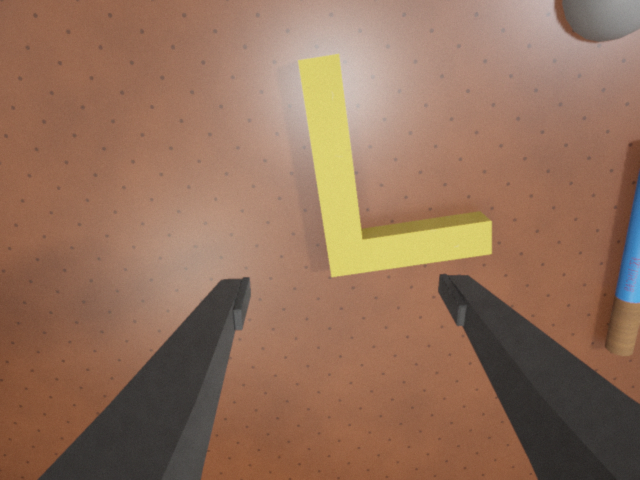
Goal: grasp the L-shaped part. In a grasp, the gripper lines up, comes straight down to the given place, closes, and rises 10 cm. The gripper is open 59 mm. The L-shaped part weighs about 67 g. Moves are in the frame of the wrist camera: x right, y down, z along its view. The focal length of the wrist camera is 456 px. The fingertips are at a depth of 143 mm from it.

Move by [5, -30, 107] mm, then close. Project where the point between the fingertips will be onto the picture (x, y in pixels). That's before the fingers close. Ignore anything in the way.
[342, 210]

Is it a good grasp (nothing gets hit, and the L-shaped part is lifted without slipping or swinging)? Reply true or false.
false
